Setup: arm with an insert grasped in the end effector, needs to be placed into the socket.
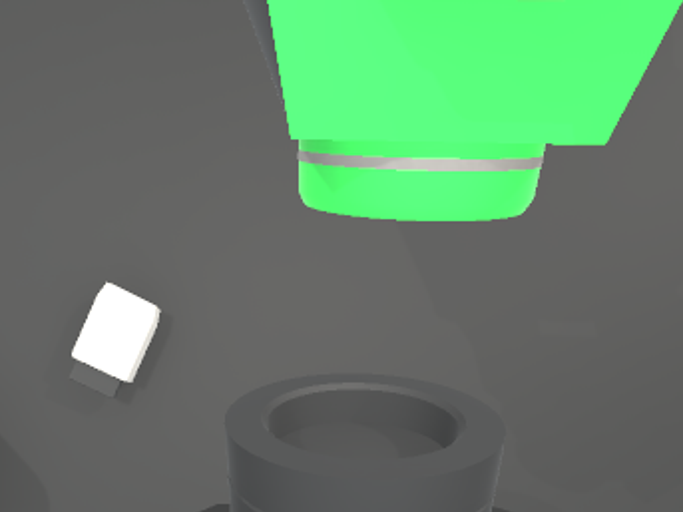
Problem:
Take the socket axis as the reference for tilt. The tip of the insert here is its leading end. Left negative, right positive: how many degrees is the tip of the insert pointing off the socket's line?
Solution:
-2°
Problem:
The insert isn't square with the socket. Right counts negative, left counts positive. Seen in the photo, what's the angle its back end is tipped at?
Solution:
-2°
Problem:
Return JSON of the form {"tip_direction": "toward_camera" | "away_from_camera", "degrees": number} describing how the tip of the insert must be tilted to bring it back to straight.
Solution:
{"tip_direction": "toward_camera", "degrees": 5}
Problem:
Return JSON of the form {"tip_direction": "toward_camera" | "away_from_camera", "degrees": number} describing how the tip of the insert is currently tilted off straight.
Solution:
{"tip_direction": "away_from_camera", "degrees": 5}
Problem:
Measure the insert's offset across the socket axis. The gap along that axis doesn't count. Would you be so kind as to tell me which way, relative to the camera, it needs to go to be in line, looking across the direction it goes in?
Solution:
Away from the camera
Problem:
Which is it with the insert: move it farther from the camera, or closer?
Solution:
Move it farther from the camera, 2 mm.
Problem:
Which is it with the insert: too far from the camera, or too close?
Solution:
Too close to the camera, 2 mm.
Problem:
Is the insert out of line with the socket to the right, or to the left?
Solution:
right
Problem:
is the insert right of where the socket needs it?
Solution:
yes
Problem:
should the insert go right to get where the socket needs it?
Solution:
no
